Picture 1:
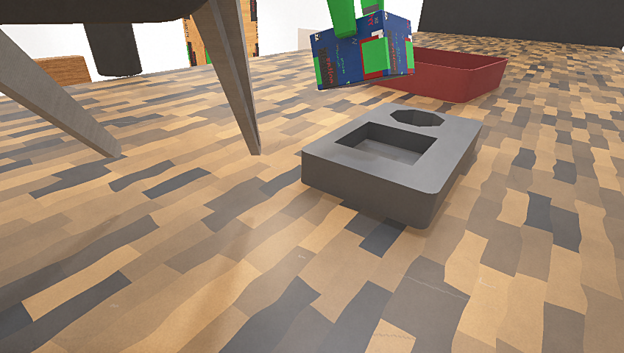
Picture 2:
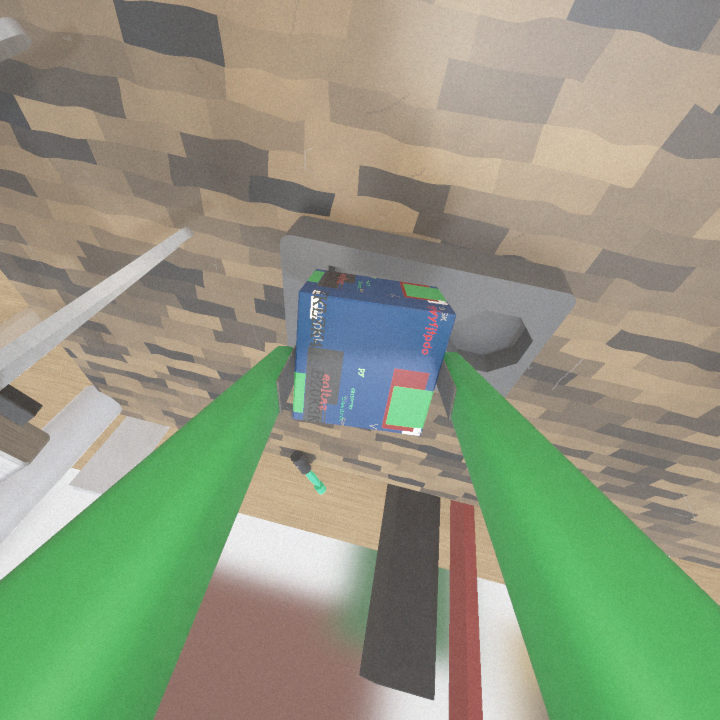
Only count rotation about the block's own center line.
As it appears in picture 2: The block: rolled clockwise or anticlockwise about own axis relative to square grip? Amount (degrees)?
7° clockwise
